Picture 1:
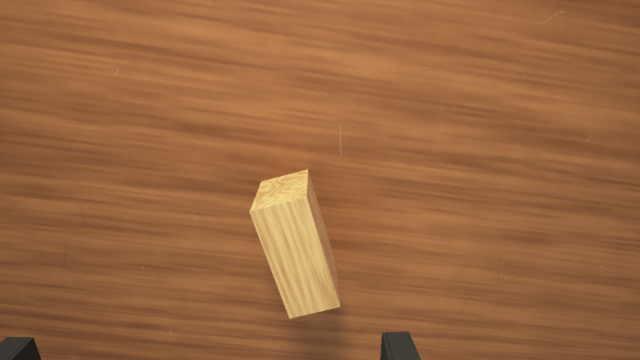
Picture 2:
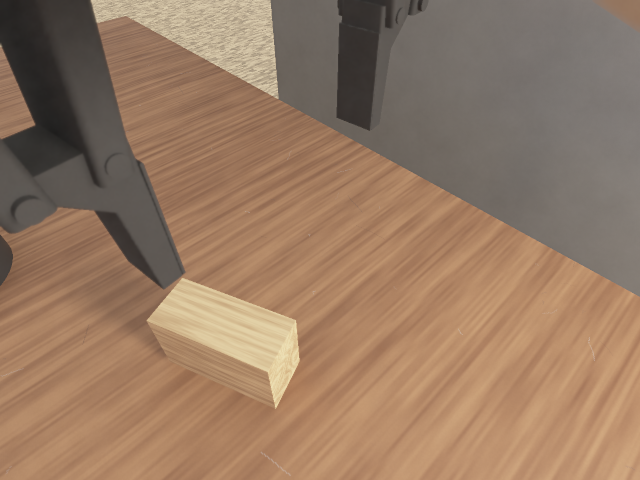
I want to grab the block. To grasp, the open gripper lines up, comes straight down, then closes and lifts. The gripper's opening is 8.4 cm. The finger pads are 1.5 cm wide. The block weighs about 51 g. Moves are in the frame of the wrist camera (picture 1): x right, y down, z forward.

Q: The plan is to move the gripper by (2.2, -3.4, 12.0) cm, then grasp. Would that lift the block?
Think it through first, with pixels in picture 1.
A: Open fingertips: (239, 198) and (383, 197)
Their height above the table: 1.1 cm
Way in: clear.
The fingers overlap it by 3.2 cm from their tips.
Width at the pads: 3.0 cm
Once gripped, the pads press on it head-on.
Weight: about 51 g
Center of mass: (299, 241), 2.5 cm horizontally from the middle of where it's gripped
The pads can hold that.
Answer: Yes

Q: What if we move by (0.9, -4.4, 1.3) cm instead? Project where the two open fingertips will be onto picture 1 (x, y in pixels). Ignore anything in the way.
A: (110, 183) and (403, 181)

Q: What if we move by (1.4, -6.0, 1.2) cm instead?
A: (123, 126) and (421, 124)

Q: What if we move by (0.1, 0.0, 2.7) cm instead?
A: (109, 318) and (368, 315)

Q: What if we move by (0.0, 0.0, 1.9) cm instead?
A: (90, 329) and (369, 325)
